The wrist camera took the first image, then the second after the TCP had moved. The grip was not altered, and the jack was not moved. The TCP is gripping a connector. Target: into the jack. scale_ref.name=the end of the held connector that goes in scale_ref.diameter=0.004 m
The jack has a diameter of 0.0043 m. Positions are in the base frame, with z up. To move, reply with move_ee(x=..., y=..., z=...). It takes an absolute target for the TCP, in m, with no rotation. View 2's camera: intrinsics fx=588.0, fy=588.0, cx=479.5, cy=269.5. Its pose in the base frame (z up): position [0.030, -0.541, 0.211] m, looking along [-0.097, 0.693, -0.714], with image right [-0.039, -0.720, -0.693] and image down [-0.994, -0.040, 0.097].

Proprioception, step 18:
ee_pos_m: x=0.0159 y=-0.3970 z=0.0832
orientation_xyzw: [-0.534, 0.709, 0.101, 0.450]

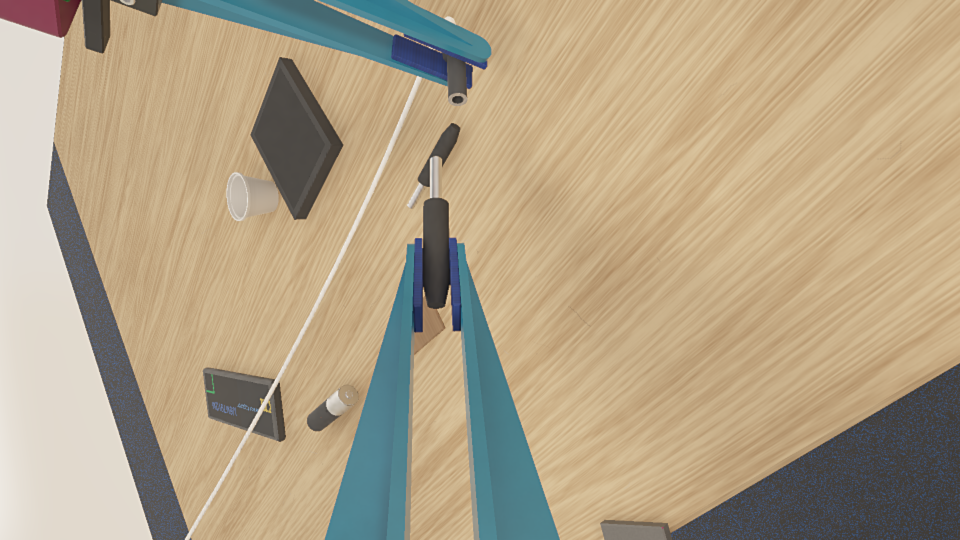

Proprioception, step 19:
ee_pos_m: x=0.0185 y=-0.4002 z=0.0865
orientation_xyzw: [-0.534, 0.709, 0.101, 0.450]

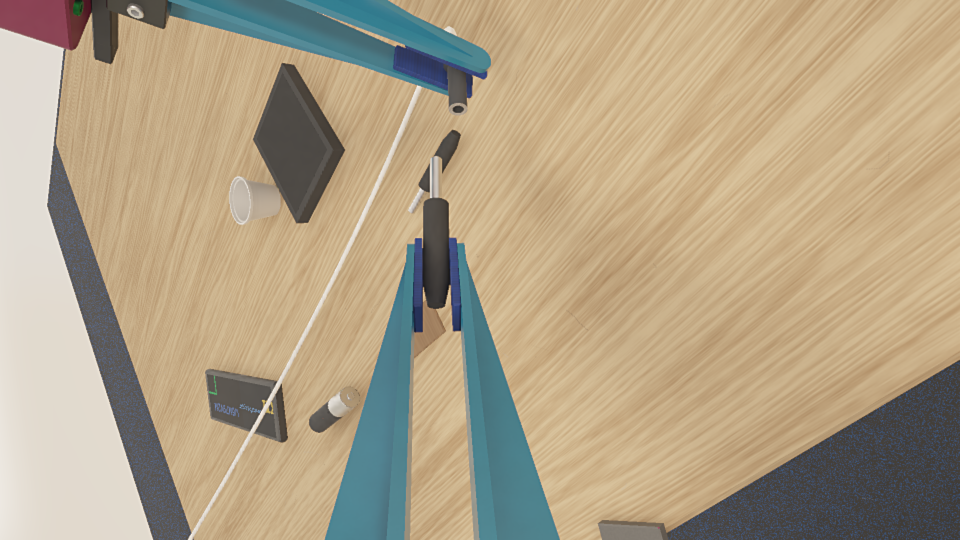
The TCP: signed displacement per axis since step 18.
x=0.0026 y=-0.0032 z=0.0033

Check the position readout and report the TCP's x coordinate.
0.0185 m
